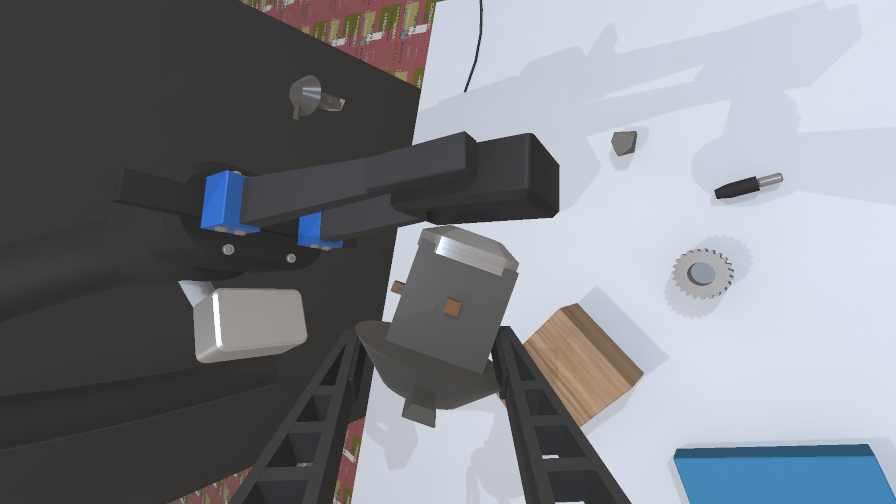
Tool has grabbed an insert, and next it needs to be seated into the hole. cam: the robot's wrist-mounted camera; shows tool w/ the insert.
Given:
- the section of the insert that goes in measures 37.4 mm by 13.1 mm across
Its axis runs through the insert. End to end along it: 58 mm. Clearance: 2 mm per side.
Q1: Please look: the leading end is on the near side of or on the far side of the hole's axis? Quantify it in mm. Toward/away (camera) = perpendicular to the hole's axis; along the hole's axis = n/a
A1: far side, 2.9 mm

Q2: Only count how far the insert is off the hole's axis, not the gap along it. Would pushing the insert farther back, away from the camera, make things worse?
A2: Yes

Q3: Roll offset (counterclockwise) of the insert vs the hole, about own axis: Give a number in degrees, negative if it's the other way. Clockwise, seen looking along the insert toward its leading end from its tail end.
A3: -34

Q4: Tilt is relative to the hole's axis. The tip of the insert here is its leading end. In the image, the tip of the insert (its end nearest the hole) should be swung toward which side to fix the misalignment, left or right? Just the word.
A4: left

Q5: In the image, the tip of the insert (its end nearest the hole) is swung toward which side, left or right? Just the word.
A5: right

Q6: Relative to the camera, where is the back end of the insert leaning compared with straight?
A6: Away from the camera
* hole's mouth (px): [471, 214]
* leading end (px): [476, 234]
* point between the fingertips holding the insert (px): [428, 339]
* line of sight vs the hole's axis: 77 deg
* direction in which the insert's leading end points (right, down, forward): [0.34, -0.94, -0.02]
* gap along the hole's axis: 6.4 mm
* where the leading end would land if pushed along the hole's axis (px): [477, 216]
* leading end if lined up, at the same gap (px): [470, 232]
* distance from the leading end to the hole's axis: 3.6 mm
